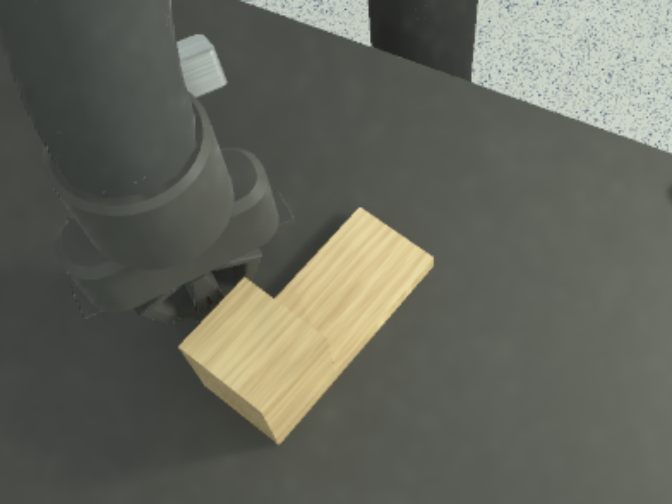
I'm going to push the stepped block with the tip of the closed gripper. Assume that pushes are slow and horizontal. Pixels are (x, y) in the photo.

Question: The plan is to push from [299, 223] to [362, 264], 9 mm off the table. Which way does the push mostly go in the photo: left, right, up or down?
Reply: right

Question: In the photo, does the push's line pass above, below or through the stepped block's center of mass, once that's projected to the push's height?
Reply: Above it

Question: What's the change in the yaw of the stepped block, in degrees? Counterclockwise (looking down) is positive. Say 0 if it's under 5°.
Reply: -22
